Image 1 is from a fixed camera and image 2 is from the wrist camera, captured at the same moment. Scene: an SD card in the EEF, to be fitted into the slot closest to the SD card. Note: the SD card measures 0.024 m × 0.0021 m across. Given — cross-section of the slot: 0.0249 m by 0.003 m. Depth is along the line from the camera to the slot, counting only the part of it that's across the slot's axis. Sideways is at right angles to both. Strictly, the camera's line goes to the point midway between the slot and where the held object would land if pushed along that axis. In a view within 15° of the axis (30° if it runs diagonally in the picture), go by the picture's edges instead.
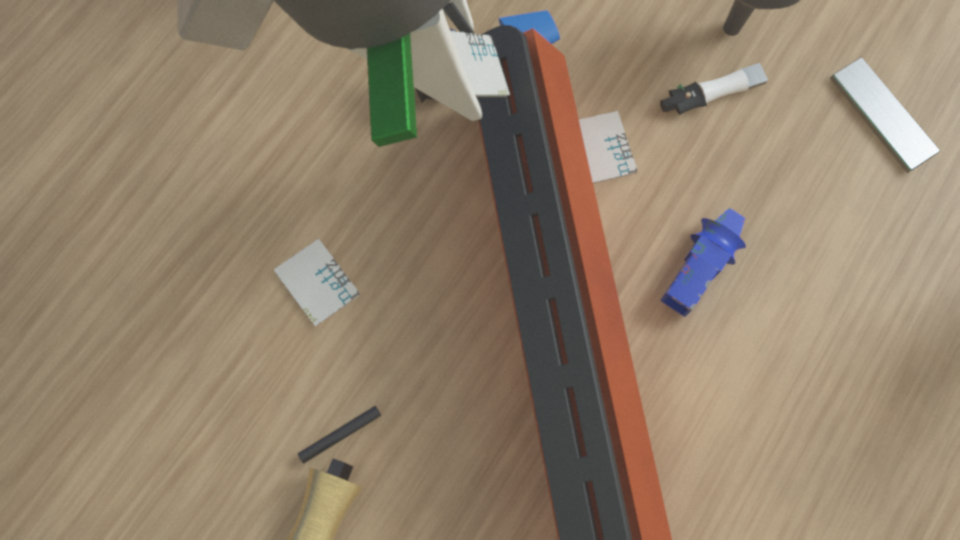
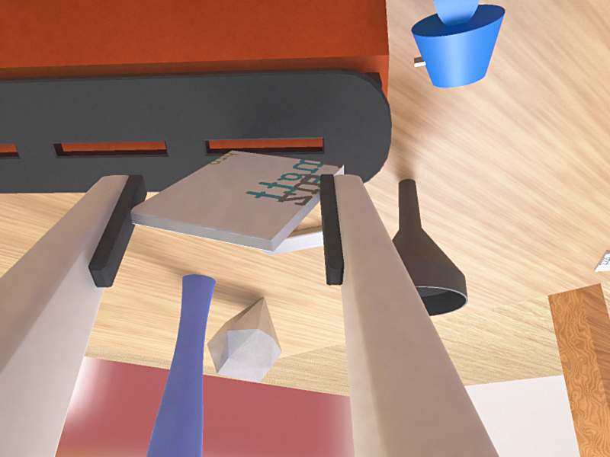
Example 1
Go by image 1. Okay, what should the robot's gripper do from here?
Tilt the SD card's rear end 15° up in the image and 11° away from the camera, pivoting on its leading end. Move the SD card 3.8 mm down in the image and 4.0 mm toward the camera. Then push it straight in.
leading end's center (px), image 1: [498, 66]
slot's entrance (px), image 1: [507, 85]
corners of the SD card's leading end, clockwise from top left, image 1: [486, 37], [491, 35], [509, 94], [505, 96]
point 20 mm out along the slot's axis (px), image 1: [483, 67]
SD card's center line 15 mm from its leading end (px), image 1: [479, 65]
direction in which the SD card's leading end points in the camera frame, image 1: [0.48, -0.16, 0.86]
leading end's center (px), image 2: [286, 162]
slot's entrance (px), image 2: [263, 146]
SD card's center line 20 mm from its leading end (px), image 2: [237, 199]
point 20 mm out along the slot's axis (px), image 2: [247, 189]
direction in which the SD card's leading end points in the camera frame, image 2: [0.37, -0.42, 0.83]
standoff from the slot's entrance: 6.8 mm
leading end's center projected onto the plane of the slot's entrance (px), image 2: [289, 149]
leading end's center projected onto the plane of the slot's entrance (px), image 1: [506, 72]
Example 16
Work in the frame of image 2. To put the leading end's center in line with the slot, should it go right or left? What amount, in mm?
left, 5.4 mm
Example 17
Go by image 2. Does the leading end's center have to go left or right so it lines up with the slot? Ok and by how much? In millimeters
left, 5.4 mm
